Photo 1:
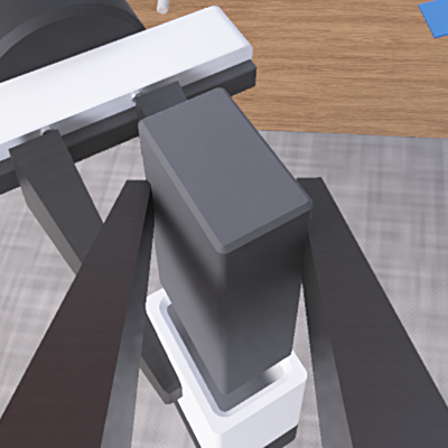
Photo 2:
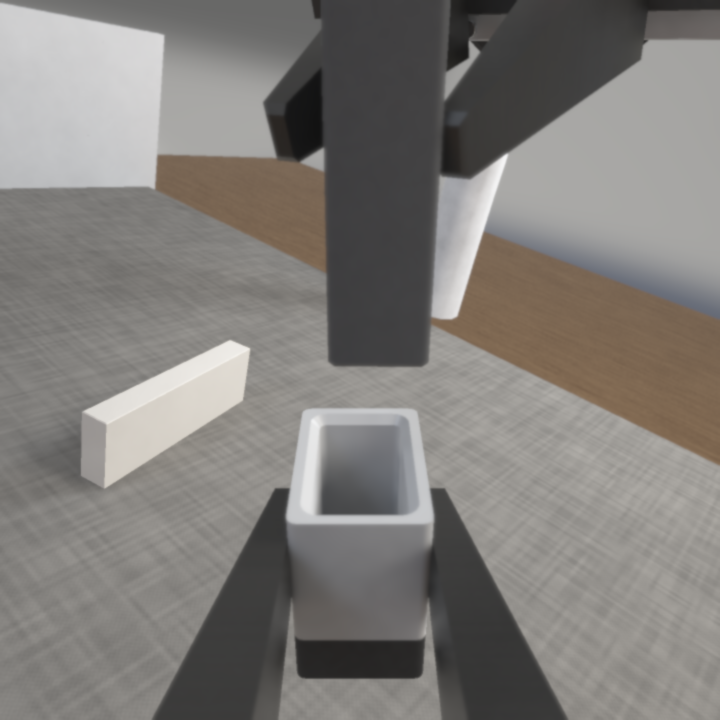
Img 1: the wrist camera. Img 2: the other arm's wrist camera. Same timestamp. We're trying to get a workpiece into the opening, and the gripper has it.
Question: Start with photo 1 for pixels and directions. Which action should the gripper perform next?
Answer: Move the workpiece 7 mm away from the viewer. Then guide it straight in.
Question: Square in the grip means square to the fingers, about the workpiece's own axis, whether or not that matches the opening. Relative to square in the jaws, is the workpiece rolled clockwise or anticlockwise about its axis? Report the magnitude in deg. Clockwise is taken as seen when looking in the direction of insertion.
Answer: 29 degrees anticlockwise
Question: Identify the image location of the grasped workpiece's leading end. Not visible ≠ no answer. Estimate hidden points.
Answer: [223, 315]
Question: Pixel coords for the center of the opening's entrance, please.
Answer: [223, 336]
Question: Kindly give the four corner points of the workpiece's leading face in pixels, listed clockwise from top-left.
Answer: [163, 281], [222, 249], [288, 353], [224, 392]
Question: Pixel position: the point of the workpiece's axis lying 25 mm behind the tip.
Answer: [222, 262]
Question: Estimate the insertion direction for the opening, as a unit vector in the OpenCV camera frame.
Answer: [-0.02, 0.73, 0.68]
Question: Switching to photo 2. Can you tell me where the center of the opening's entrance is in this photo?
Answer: [360, 458]
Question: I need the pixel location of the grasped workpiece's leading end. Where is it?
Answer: [376, 333]
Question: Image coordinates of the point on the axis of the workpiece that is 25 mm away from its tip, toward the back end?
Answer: [378, 215]
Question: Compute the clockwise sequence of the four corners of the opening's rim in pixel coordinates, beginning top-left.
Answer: [319, 418], [400, 418], [410, 508], [309, 508]
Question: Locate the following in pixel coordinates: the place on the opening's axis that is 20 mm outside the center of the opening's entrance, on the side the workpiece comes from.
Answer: [360, 378]
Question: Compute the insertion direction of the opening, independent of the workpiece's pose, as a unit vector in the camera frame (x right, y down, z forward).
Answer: [0.00, 0.89, 0.45]
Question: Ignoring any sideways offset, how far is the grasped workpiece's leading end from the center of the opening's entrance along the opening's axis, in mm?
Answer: 27 mm
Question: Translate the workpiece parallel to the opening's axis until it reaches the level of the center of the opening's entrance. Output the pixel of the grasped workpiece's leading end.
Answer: [375, 441]
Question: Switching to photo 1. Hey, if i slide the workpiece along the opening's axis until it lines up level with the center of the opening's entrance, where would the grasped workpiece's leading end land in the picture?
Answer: [224, 363]
